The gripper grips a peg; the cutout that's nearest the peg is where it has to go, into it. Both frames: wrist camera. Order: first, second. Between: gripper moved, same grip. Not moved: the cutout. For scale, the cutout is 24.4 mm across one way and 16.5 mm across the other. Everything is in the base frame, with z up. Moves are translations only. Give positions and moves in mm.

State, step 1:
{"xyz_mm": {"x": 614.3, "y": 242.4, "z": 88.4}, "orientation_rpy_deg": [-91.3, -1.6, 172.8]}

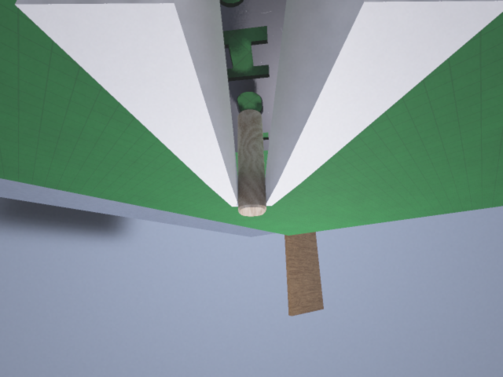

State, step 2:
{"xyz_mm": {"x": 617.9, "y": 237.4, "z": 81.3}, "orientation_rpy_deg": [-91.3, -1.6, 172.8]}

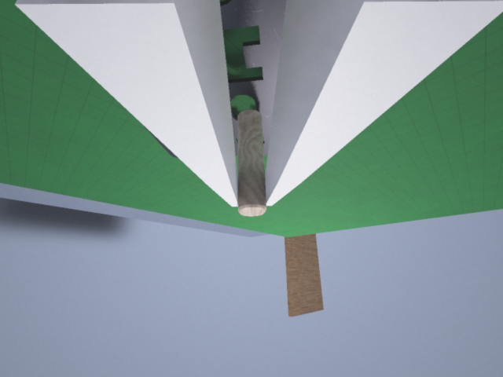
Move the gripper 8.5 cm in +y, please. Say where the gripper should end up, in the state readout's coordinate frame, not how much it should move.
{"x": 617.9, "y": 322.4, "z": 81.3}
